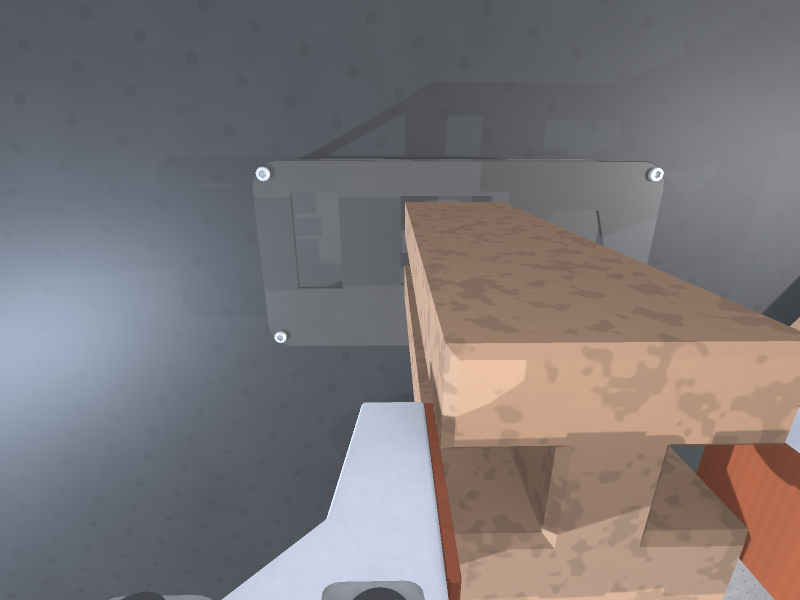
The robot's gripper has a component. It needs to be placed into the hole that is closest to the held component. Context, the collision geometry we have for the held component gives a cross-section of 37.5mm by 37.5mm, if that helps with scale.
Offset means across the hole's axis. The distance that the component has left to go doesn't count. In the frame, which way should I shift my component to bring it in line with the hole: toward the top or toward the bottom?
bottom
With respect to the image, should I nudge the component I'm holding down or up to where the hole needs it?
down
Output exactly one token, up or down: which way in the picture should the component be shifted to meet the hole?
down
